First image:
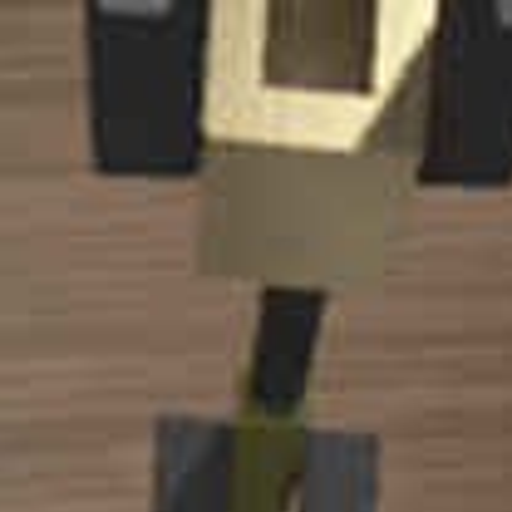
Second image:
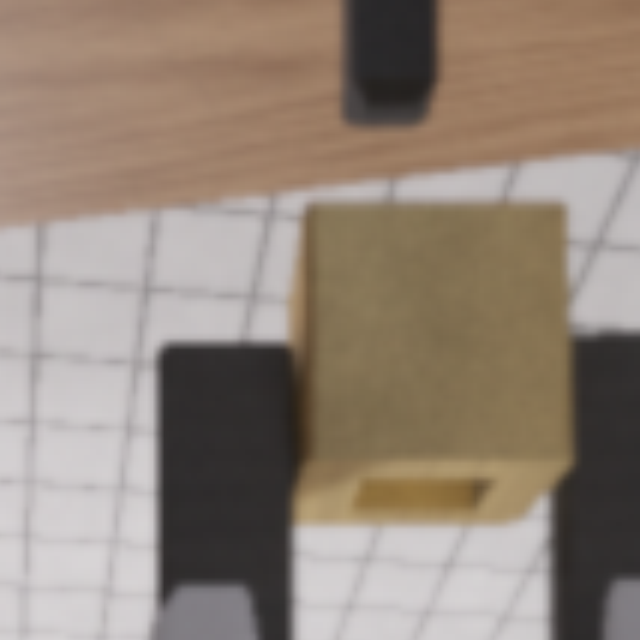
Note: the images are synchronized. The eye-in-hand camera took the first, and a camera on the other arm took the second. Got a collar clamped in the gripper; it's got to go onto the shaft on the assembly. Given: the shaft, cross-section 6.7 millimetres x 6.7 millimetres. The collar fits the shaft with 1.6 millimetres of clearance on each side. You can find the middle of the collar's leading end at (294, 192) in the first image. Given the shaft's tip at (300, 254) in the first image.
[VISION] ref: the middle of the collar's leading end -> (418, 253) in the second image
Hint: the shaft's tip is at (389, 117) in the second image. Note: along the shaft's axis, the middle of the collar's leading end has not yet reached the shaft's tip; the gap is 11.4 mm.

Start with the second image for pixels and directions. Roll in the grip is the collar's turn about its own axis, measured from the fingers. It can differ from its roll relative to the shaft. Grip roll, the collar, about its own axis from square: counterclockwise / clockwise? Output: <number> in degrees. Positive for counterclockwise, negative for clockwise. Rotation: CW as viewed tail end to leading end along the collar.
-4
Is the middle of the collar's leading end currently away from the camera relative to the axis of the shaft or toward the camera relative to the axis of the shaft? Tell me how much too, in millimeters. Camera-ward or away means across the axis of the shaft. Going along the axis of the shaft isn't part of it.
toward, 1.5 mm
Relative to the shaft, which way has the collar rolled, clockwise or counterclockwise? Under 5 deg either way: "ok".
ok
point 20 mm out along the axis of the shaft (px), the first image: (327, 107)
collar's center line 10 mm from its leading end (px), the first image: (308, 113)
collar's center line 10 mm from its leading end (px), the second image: (419, 384)
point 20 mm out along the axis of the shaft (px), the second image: (391, 374)
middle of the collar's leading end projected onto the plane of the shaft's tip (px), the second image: (417, 105)
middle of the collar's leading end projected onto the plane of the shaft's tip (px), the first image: (282, 269)
